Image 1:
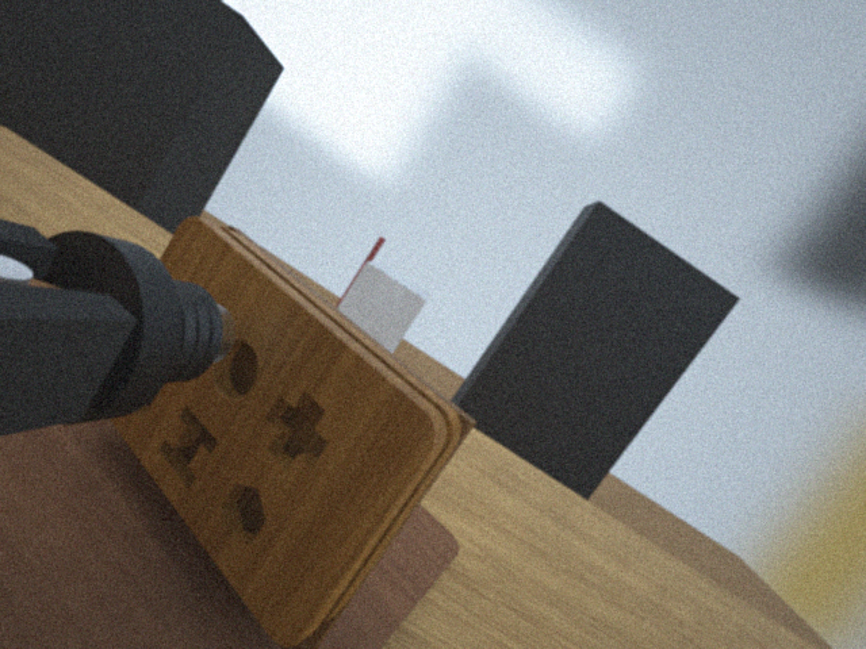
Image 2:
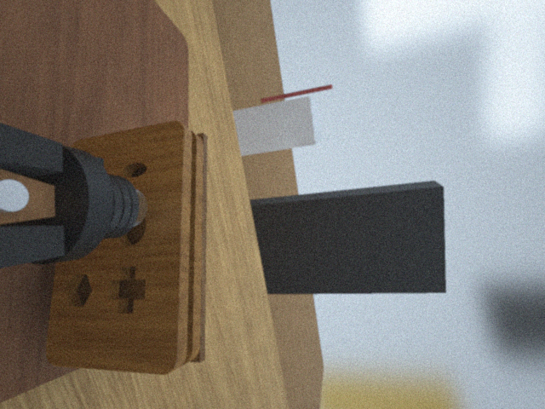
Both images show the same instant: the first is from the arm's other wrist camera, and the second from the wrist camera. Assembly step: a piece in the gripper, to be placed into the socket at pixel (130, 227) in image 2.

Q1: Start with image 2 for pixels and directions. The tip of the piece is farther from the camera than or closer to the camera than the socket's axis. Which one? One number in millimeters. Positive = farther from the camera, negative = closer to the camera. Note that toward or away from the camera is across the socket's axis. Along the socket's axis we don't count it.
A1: -5

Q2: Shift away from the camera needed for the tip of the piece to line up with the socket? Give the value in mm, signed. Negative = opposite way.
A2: 5

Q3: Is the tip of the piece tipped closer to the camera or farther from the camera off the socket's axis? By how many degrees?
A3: farther, 2 degrees

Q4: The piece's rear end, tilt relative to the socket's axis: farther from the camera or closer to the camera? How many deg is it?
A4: closer, 2 degrees

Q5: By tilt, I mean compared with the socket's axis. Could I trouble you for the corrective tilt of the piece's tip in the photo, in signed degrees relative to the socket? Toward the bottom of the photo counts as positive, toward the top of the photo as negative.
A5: +8°

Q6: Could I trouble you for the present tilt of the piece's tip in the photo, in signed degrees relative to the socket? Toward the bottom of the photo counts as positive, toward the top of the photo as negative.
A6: -8°

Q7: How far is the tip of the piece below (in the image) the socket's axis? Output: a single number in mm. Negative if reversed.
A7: -9

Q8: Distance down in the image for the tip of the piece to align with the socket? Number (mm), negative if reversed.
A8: 9
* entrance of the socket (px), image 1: [234, 369]
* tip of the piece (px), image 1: [212, 333]
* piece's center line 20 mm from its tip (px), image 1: [153, 330]
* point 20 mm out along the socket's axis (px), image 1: [175, 366]
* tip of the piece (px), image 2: [132, 207]
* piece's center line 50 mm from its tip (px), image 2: [8, 201]
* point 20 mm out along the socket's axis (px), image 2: [95, 222]
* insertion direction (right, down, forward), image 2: [0.29, 0.19, 0.94]
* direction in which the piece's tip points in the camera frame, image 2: [0.28, 0.05, 0.96]
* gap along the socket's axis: 7 mm
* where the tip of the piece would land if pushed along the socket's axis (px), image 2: [143, 210]
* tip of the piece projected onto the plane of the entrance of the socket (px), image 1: [231, 335]
